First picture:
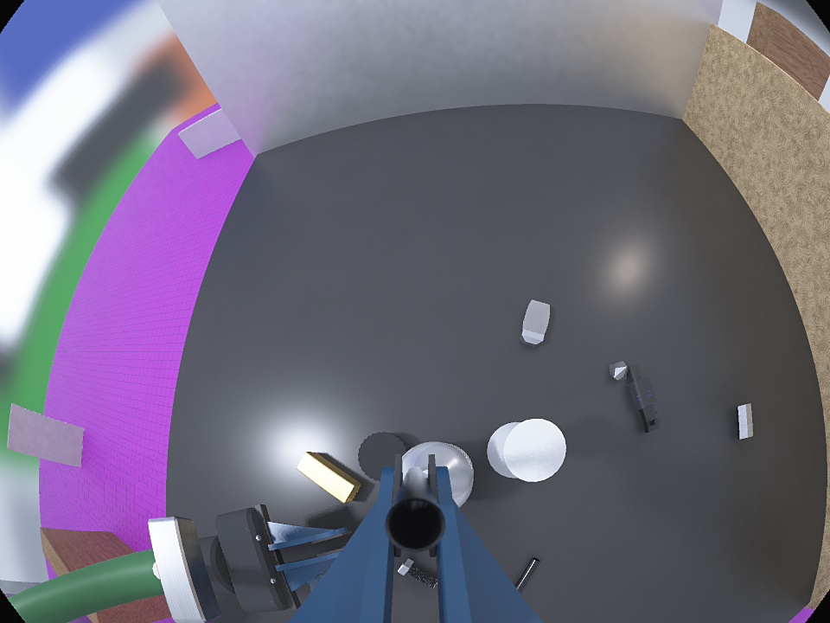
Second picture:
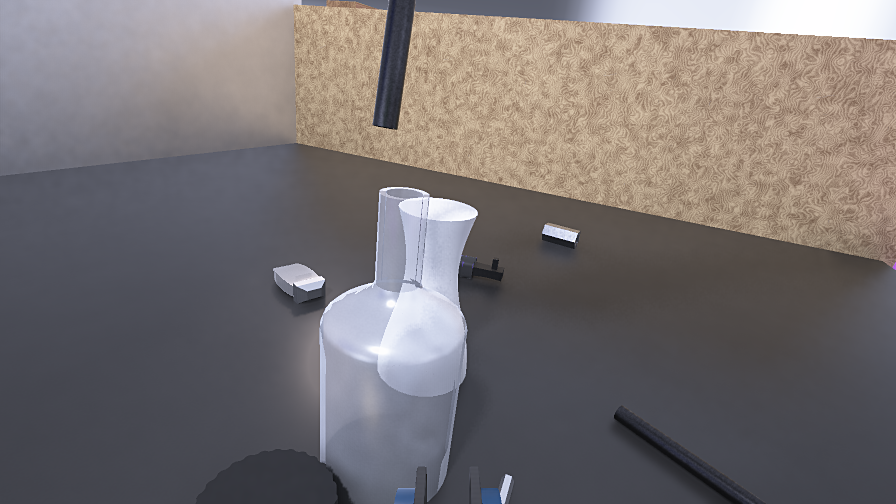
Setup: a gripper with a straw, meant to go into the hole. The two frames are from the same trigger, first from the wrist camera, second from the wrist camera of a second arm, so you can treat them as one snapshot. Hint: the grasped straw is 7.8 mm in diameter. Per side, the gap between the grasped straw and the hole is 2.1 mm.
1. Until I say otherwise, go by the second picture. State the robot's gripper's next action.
Tilt the straw's back end 5° left and 9° towards the camera, pivoting on its tip. Shift the straw 7 mm right and 4 mm towards the camera. Then guide it straight in.
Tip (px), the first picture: (415, 474)
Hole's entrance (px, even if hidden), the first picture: (422, 487)
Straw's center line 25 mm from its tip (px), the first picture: (415, 479)
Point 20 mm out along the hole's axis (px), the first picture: (414, 492)
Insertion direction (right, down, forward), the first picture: [0.18, 0.43, 0.89]
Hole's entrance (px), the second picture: (404, 193)
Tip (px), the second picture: (385, 127)
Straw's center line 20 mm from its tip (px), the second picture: (394, 58)
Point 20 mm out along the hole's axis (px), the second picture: (409, 128)
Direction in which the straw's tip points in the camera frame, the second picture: [-0.17, 0.96, 0.21]
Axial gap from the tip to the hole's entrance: 19 mm
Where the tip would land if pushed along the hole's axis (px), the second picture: (381, 188)
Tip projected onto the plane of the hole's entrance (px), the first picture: (421, 471)
